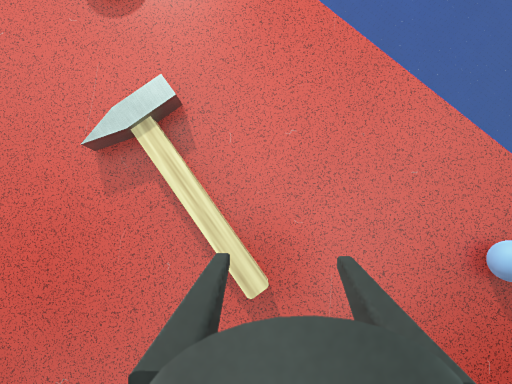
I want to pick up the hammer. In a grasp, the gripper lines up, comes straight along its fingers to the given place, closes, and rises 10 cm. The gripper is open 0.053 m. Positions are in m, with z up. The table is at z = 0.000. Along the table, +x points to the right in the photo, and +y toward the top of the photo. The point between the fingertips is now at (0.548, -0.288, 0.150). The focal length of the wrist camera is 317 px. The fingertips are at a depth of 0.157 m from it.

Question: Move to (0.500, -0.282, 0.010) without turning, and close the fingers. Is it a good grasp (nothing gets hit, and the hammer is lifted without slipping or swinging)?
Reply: No.

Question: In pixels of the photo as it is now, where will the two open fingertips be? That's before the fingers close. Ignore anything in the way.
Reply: (195, 239) and (251, 240)

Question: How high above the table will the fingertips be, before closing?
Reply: 0.010 m

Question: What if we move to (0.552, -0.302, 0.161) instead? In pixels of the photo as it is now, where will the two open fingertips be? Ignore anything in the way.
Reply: (237, 293) and (353, 296)

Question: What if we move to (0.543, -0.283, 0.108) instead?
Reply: (229, 245) and (313, 247)

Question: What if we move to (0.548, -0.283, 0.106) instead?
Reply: (237, 245) and (320, 247)

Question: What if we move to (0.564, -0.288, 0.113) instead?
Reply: (263, 253) and (350, 256)

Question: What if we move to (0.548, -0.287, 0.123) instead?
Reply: (235, 254) and (326, 256)

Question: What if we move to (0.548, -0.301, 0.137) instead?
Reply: (232, 283) and (332, 286)

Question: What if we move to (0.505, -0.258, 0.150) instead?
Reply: (148, 200) and (251, 202)
